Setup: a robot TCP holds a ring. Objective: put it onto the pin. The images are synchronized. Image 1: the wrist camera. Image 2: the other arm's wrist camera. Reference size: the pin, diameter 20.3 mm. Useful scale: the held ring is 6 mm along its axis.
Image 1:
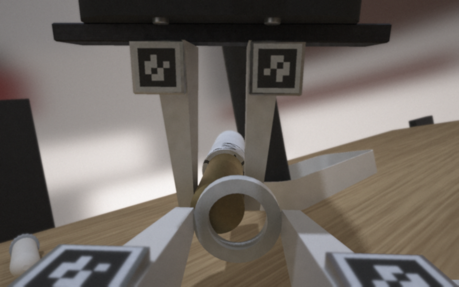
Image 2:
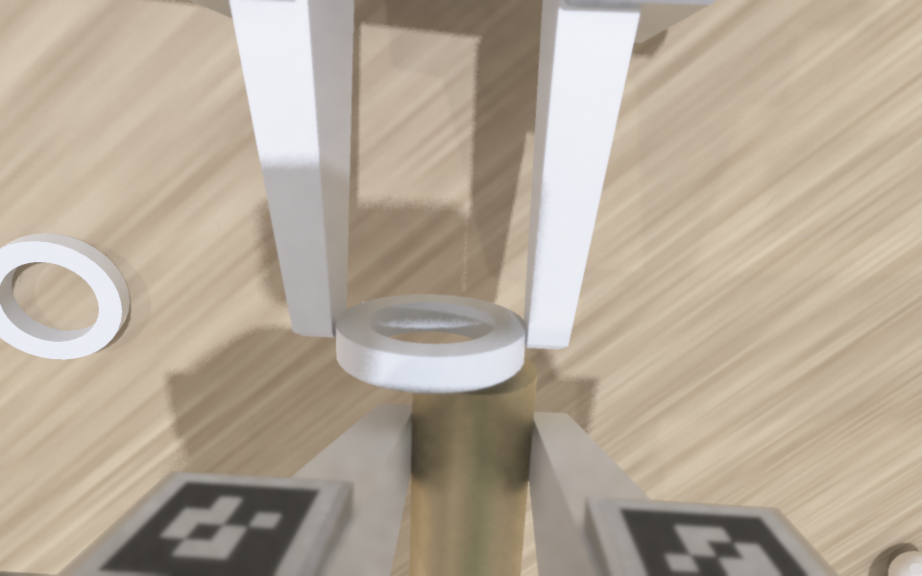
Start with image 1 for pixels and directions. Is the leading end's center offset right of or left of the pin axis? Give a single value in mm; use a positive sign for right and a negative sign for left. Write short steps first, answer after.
Leading end at (237, 215), pin at (217, 208)
Gap along the axis ≈ 1.3 mm
Pushed straight on, it lands at (237, 214)
Its miss has a component of 20.4 px right
Scale that way ≈ 2.69 px/mm
Offset = 20.4 / 2.69 = 7.6 mm
Answer: +7.6
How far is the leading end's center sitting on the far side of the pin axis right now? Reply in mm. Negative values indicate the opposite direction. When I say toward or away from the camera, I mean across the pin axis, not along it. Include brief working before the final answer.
Image 1: leading end at (237, 215), pin at (217, 208)
Image 2: leading end at (431, 353), pin at (475, 367)
Let g be the gap along the axis, d the offset away from image 1's camera, and s the offset to the right in image 1
s ≈ 7.6 mm
In image 1 it looks 1.1 mm out along the axis: 0.38 g + 0.92 d - 0.08 s = 1.1
In image 2 it looks 2.0 mm out along the axis: 0.92 g + 0.4 d + 0.04 s = 2.0
Solving: g = 1.3 mm, d = 1.3 mm
Answer: +1.3
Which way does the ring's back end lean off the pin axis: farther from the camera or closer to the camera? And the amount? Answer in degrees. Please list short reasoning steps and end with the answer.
If it were straight, the ring would be seen about 23° from end-on
It's seen about 23° from end-on
Its back end leans 23 - 23 = 0°
Answer: 0°
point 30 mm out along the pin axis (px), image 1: (209, 251)
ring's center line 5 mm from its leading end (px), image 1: (237, 221)
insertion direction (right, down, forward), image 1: [0.04, -0.17, 0.99]
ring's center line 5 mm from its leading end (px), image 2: (431, 324)
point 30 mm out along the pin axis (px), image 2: (484, 181)
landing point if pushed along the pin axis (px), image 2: (430, 360)
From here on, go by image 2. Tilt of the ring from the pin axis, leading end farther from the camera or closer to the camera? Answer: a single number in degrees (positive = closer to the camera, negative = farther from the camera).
0
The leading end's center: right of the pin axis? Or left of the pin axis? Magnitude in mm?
7.3 mm left
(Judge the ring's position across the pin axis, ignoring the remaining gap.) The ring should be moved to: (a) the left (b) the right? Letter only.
b
